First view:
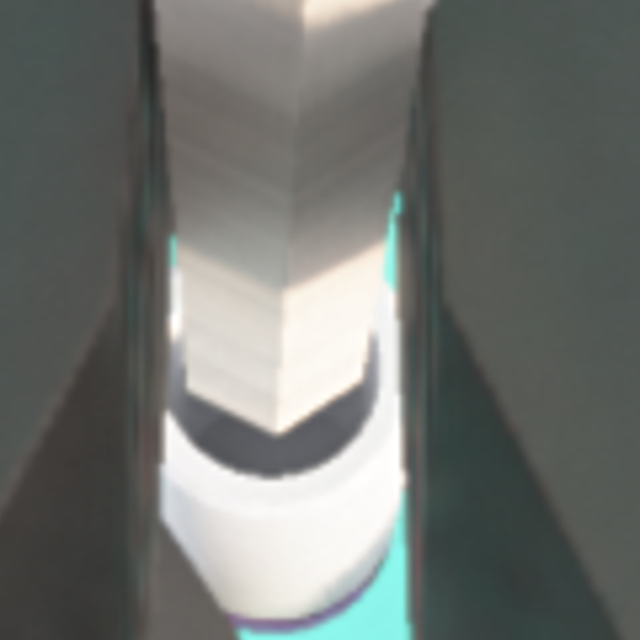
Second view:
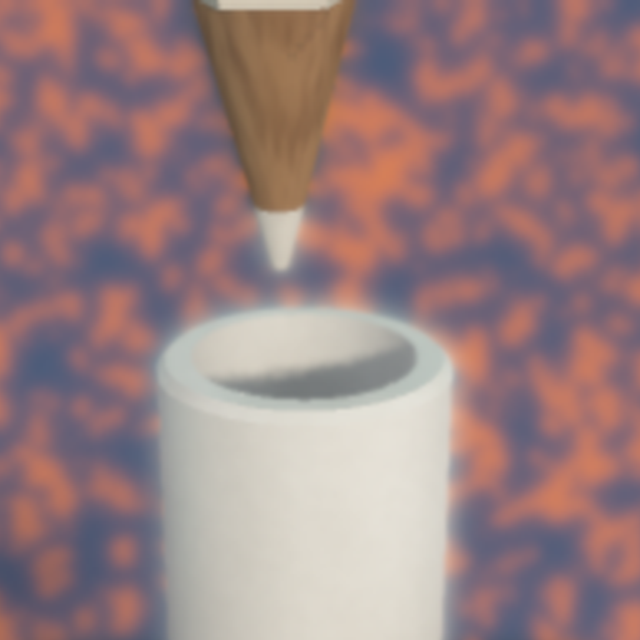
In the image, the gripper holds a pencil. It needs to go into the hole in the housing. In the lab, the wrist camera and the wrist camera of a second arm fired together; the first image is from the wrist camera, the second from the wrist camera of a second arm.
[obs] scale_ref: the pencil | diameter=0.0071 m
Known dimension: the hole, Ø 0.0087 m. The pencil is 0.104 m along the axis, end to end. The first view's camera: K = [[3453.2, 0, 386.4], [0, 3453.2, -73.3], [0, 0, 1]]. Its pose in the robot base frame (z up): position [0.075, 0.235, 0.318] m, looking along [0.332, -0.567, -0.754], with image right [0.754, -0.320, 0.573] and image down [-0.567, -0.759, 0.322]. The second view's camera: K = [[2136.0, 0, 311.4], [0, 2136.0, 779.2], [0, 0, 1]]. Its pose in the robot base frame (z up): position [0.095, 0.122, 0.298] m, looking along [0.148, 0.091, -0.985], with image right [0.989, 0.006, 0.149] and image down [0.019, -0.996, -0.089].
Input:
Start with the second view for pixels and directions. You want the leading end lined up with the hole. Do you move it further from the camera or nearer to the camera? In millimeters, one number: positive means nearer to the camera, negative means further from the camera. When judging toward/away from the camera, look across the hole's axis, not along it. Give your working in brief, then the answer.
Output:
The second view: leading end at x=280, y=269, hole at x=304, y=355
The first view: leading end at x=268, y=384, hole at x=271, y=369
Let g be the gap along the axis, d the offset away from the second view's camera, and s the offset to the right in the second view
s ≈ -0.9 mm
In the second view it looks 3.1 mm out along the axis: 0.93 g + 0.37 d = 3.1
In the first view it looks -0.6 mm out along the axis: 0.22 g + 0.82 d + 0.53 s = -0.6
Solving: g = 3.8 mm, d = -1.2 mm
Answer: -1.2

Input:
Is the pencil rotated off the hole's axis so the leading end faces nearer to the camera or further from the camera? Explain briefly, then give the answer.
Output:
If it were straight, the pencil would be seen about 70° from end-on
It's seen about 68° from end-on
Its back end leans 70 - 68 = 2° nearer to the camera, so its leading end points further from the camera
Answer: Further

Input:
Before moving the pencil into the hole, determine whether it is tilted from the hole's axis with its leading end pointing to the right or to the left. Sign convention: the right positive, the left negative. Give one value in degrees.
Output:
1

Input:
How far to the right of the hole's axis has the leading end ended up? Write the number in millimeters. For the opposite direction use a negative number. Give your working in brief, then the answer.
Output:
Leading end at x=280, y=269, hole at x=304, y=355
Gap along the axis ≈ 3.8 mm
Pushed straight in, it lands at x=281, y=366
Its miss has a component of 23.1 px to the left
Scale that way ≈ 26.15 px/mm
Offset = 23.1 / 26.15 = 0.9 mm
Answer: -0.9
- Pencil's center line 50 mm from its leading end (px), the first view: x=285, y=32
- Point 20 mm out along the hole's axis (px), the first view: x=268, y=238
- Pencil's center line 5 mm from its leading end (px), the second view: x=277, y=135
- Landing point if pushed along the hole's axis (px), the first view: x=269, y=405
